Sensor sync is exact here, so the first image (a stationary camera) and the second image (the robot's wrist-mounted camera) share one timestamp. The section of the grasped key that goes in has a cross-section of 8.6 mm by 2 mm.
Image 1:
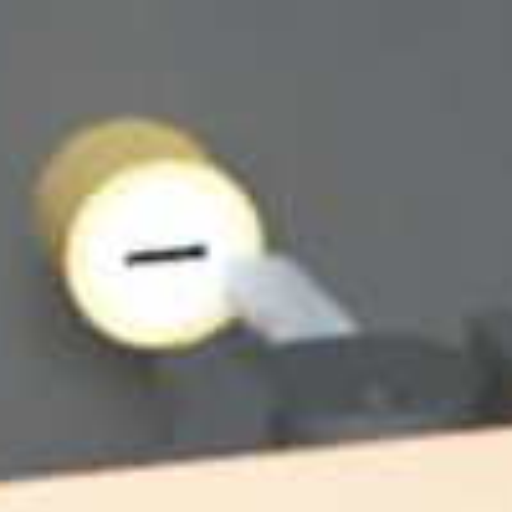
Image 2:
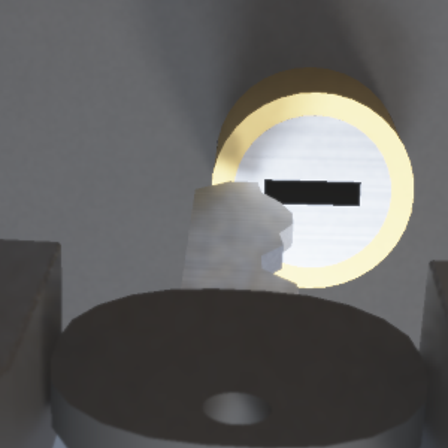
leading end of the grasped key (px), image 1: (237, 263)
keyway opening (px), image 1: (165, 255)
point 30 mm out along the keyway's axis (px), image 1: (254, 363)
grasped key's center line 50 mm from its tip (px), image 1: (391, 427)
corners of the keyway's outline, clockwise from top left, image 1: (119, 248), (209, 239), (211, 261), (121, 271)
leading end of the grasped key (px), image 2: (243, 192)
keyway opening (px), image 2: (312, 192)
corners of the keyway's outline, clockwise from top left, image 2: (264, 179), (361, 181), (359, 206), (263, 203)
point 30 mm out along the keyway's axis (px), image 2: (326, 301)
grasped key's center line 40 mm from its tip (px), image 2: (237, 384)
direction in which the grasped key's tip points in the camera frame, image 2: [0.05, -0.37, 0.93]
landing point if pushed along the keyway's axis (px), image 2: (243, 184)
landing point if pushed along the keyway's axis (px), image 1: (229, 253)
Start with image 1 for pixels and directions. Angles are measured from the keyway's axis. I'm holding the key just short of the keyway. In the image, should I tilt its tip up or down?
Up
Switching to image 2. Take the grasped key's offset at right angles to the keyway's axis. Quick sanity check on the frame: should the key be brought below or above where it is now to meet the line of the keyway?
Below
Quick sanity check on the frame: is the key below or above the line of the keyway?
Above
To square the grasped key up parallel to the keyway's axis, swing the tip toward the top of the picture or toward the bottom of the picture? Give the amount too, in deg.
down, 3°
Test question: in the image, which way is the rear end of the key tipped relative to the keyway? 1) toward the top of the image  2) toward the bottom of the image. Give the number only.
2
